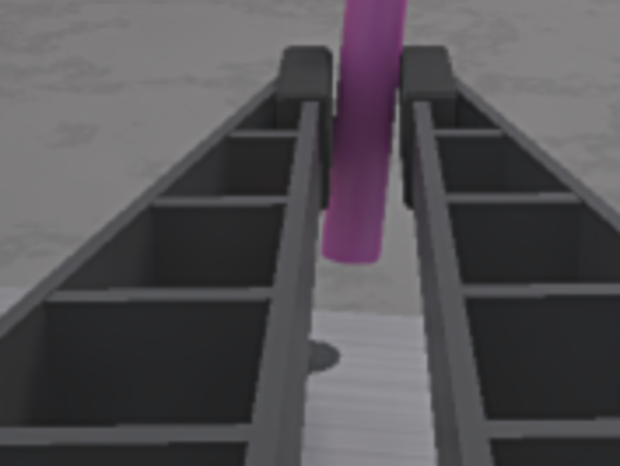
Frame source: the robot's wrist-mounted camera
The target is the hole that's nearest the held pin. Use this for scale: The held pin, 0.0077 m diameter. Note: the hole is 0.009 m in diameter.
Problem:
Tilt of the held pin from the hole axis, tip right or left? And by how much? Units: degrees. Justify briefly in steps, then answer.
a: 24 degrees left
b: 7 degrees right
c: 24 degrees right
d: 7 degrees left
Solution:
Tip at (350, 254)
30 mm back along its center line: (374, 21)
If it were straight, that would be at (347, 24)
The difference has a component of 27.5 px right
At about 8.17 px/mm, that's 27.5 / 8.17 = 3.4 mm
Its rear end leans asin(3.4 / 30) = 7° that way, so its tip points left
Answer: d

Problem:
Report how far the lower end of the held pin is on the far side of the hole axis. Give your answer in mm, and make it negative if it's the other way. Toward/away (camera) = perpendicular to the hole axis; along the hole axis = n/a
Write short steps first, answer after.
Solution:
Tip at (350, 254), hole at (306, 356)
Gap along the axis ≈ 16.2 mm
Pushed straight in, it lands at (351, 370)
Its miss has a component of 14.9 px to the near side
Scale that way ≈ 3.81 px/mm
Offset = 14.9 / 3.81 = 3.9 mm
Answer: -3.9

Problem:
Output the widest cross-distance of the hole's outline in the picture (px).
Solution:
68

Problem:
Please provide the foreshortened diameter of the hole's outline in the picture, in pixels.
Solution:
33

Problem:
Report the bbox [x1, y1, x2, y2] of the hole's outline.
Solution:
[273, 340, 340, 374]

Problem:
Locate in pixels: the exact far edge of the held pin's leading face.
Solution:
(349, 244)

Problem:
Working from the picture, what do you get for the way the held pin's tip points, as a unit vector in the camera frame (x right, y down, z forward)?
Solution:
[-0.10, 0.98, 0.15]

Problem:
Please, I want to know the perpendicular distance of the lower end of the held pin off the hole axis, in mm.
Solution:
7.1
